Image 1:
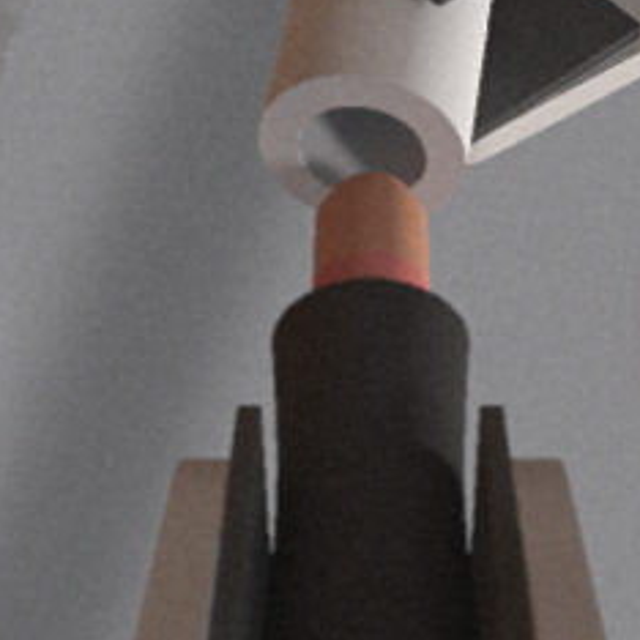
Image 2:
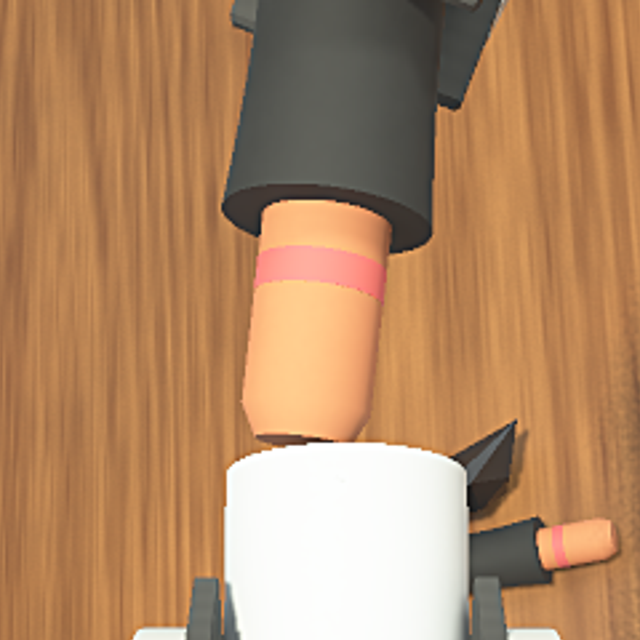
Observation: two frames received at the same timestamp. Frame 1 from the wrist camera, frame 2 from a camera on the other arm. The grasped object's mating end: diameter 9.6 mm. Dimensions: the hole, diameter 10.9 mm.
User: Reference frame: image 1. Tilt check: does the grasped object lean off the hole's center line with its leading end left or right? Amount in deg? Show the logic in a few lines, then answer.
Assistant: Leading end at [370, 203]
30 mm back along its center line: [370, 487]
If it were straight, that would be at [313, 507]
The difference has a component of 51.1 px right
At about 13.48 px/mm, that's 51.1 / 13.48 = 3.8 mm
Its rear end leans asin(3.8 / 30) = 7° that way, so its leading end points left
Answer: Left, 7°
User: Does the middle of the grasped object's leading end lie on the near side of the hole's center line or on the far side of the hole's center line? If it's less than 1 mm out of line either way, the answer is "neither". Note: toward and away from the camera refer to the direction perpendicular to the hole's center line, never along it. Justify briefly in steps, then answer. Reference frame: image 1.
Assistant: Image 1: leading end at [370, 203], hole at [361, 154]
Image 2: leading end at [302, 442], hole at [346, 478]
Let g be the gap along the axis, d the offset away from image 1's camera, and s the offset to the right in image 1
s ≈ 1.5 mm
In image 1 it looks 3.9 mm out along the axis: 0.74 g + 0.67 d - 0.01 s = 3.9
In image 2 it looks -3.3 mm across the axis (right is positive): -0.99 d - 0.14 s = -3.3
Solving: g = 2.5 mm, d = 3.1 mm
Answer: Far side
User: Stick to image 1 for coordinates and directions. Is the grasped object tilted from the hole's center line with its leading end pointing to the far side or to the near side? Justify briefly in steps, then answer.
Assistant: If it were straight, the grasped object would be seen about 50° from end-on
It's seen about 43° from end-on
Its rear end leans 50 - 43 = 7° to the near side, so its leading end points to the far side
Answer: Far side
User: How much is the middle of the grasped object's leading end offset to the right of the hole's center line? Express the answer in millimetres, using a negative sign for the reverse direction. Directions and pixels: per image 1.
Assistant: 1.5
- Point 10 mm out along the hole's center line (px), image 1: [343, 246]
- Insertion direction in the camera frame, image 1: [0.14, -0.86, 0.49]
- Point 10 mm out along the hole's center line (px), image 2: [346, 350]
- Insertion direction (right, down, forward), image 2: [0.00, 0.99, -0.15]
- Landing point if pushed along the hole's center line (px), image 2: [302, 474]
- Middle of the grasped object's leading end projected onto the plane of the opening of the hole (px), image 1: [374, 182]
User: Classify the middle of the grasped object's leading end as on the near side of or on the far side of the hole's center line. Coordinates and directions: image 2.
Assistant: Near side
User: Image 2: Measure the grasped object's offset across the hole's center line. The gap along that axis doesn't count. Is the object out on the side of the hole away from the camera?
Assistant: No
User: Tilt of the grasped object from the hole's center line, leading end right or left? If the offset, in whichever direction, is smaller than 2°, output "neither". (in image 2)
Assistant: Left
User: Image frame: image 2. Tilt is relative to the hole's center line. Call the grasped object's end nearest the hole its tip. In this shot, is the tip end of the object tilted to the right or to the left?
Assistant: It's tilted to the left.
